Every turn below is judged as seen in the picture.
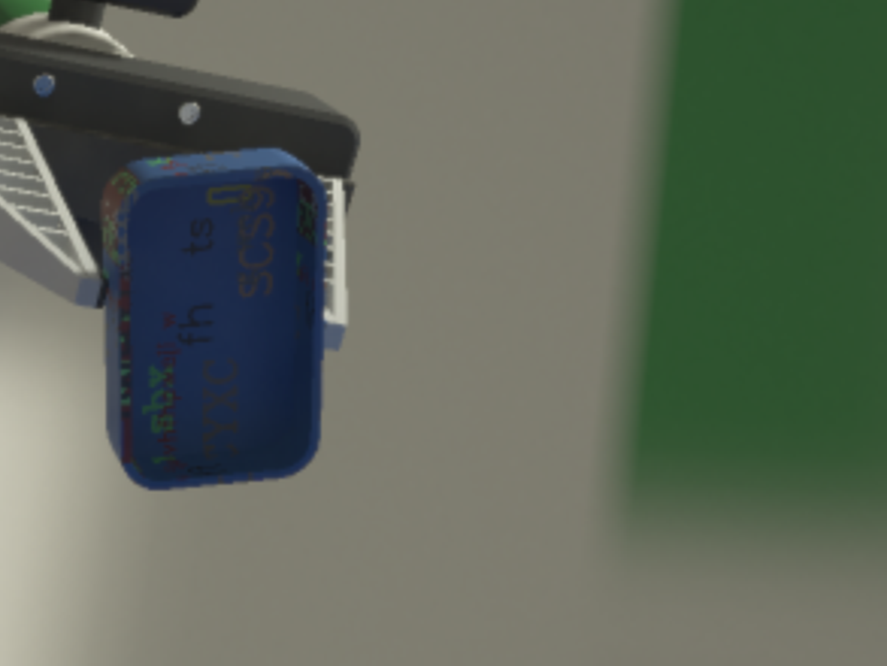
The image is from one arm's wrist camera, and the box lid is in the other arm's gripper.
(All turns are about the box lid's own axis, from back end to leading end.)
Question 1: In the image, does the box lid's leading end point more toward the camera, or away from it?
toward

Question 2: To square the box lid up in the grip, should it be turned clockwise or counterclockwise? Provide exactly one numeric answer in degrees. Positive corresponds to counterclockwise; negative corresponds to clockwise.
-16
